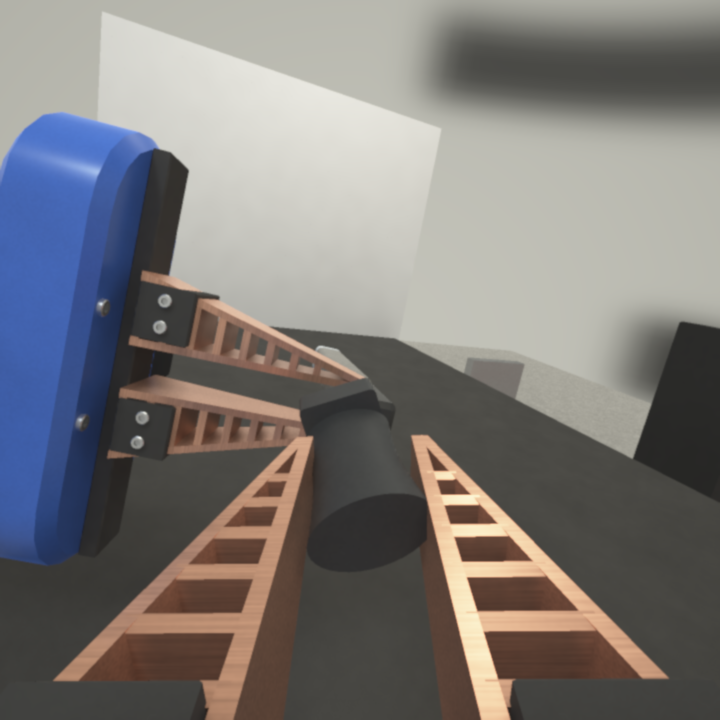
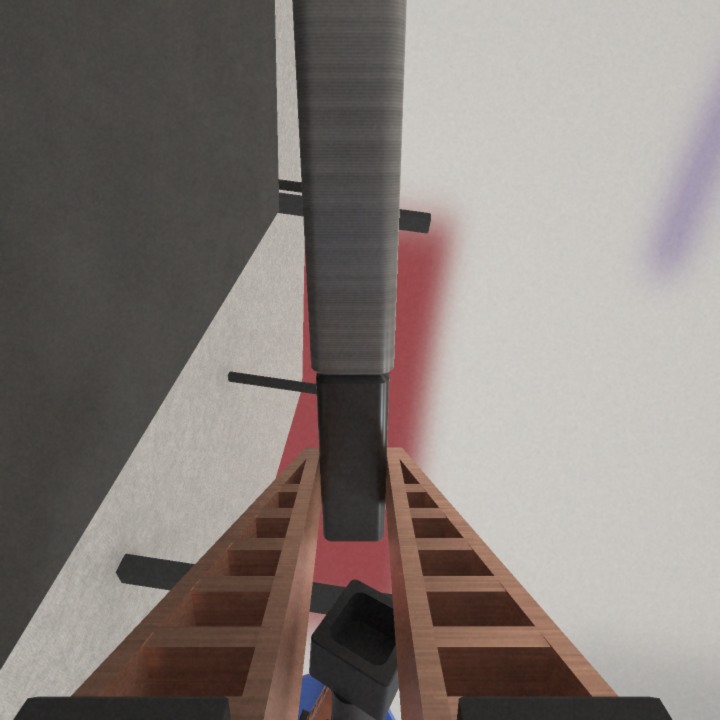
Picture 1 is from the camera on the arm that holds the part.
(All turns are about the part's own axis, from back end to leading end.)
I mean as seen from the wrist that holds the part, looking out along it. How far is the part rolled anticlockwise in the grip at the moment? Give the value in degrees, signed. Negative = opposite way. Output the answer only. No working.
14
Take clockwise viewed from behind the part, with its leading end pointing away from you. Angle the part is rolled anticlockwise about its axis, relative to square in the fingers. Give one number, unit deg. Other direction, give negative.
14
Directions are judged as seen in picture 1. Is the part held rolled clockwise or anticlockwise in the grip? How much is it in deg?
anticlockwise, 14°
